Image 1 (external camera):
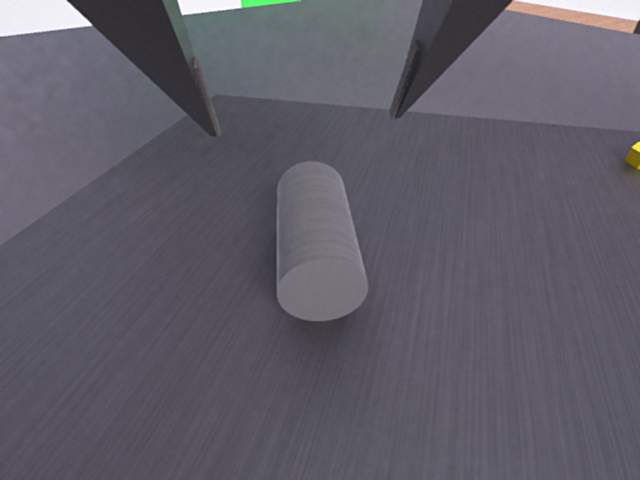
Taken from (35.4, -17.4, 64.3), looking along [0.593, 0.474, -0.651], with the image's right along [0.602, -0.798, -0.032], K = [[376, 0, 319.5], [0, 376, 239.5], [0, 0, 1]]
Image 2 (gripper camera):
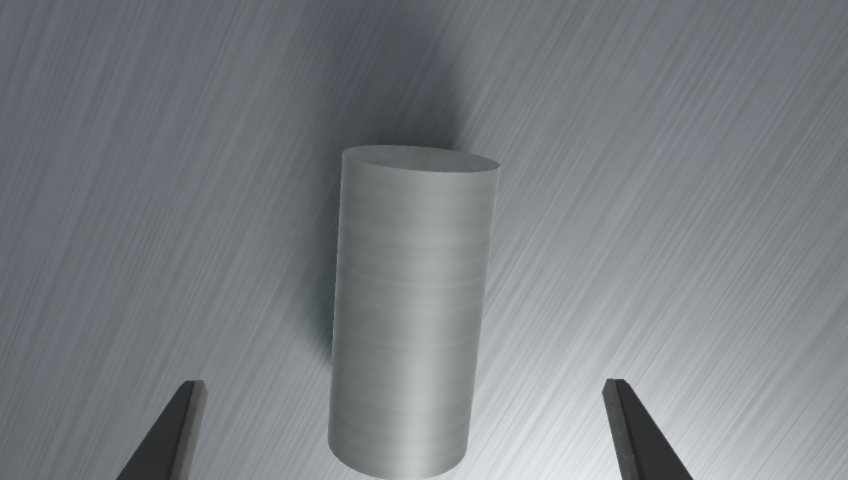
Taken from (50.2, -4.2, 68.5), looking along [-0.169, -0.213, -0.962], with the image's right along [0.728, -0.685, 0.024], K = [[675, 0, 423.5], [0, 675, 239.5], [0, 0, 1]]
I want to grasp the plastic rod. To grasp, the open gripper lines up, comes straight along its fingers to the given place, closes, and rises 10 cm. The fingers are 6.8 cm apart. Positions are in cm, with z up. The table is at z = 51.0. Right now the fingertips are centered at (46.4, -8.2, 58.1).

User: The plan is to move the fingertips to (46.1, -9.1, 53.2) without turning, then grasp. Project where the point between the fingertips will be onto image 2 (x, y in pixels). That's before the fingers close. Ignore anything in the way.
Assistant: (421, 323)

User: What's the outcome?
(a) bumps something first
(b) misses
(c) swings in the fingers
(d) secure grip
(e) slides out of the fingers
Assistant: d

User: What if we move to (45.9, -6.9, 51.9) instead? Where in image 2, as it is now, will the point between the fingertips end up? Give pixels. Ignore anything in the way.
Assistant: (357, 251)

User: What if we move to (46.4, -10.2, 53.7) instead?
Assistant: (465, 353)

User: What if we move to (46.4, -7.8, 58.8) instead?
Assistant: (391, 393)

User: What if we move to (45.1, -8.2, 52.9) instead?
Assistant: (368, 319)

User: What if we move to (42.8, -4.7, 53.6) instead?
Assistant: (190, 291)

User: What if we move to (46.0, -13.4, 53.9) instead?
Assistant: (540, 450)

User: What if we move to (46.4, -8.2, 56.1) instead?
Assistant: (404, 339)
